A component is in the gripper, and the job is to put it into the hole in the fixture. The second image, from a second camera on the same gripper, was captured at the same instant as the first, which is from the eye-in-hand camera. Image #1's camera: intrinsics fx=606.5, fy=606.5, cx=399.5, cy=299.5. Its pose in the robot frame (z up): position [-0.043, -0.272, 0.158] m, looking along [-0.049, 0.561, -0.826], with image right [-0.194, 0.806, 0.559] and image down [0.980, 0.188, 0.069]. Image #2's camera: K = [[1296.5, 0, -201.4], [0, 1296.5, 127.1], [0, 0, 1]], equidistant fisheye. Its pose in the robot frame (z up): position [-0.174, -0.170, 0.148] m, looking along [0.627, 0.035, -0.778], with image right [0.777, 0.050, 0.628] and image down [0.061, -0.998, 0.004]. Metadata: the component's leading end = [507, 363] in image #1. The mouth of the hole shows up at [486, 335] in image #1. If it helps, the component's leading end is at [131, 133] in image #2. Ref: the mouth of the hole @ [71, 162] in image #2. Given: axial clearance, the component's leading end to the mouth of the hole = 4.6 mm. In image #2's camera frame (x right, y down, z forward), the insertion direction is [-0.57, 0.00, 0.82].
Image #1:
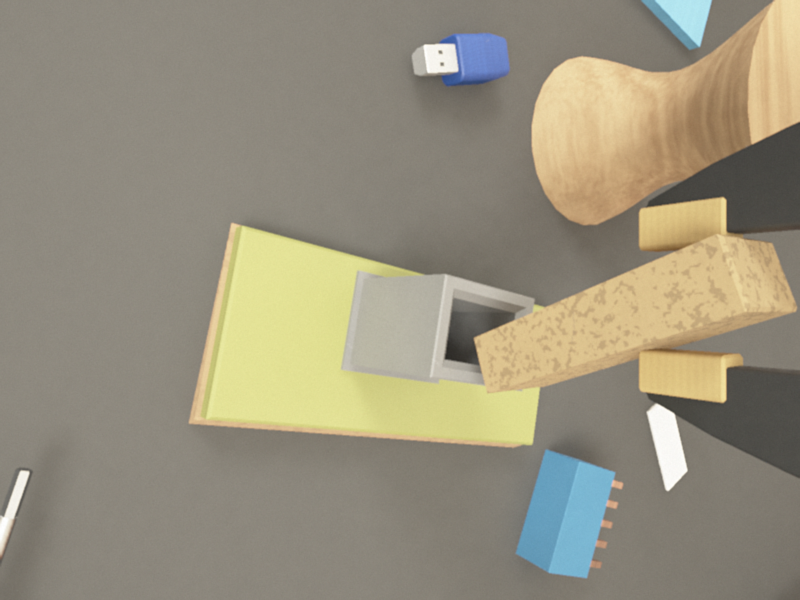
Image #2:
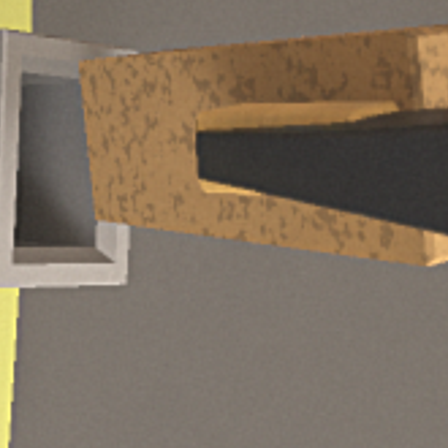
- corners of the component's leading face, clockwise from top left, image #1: [474, 341], [526, 338], [538, 385], [486, 391]
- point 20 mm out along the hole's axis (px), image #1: [548, 340]
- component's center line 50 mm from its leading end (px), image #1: [696, 296]
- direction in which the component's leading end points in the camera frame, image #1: [-0.57, 0.33, 0.75]
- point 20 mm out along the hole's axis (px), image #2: [195, 165]
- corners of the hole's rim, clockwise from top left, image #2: [32, 71], [114, 81], [106, 248], [23, 248]
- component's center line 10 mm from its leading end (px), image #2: [172, 134]
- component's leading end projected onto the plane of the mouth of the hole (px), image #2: [104, 133]
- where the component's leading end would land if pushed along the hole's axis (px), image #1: [494, 362]
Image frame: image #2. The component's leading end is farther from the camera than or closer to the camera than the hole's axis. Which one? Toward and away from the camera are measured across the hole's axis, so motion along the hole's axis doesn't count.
farther
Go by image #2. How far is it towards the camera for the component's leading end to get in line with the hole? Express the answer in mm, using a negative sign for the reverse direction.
6.3
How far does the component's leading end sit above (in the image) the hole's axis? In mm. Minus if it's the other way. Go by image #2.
3.8
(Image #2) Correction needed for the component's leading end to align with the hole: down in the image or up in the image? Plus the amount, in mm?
down, 3.8 mm
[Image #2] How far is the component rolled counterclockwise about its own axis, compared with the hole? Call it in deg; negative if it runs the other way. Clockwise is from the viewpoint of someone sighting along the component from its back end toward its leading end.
11
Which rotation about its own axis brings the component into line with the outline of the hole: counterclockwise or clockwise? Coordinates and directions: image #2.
clockwise
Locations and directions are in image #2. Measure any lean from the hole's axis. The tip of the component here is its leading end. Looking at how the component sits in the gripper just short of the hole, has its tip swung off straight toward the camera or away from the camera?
Its tip has swung 19° away from the camera.
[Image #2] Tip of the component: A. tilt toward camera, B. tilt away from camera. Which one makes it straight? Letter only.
A
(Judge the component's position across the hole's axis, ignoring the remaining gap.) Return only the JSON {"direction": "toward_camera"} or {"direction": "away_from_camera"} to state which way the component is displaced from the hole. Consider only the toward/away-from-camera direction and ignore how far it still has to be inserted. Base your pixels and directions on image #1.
{"direction": "away_from_camera"}
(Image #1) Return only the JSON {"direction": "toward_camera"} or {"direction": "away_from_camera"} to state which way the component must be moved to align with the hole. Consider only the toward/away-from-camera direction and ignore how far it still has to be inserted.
{"direction": "toward_camera"}
